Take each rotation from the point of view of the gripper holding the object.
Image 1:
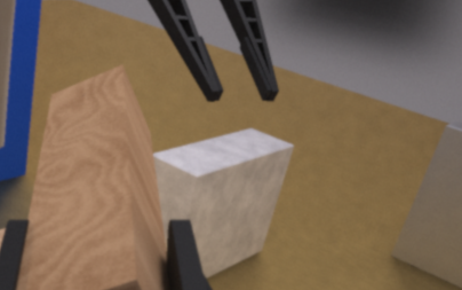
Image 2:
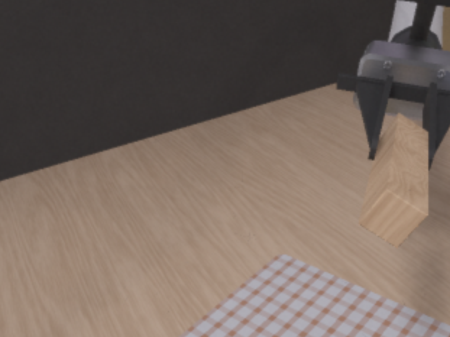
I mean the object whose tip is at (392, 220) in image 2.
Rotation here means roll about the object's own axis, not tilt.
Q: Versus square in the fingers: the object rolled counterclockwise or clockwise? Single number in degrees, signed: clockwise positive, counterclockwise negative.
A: -23
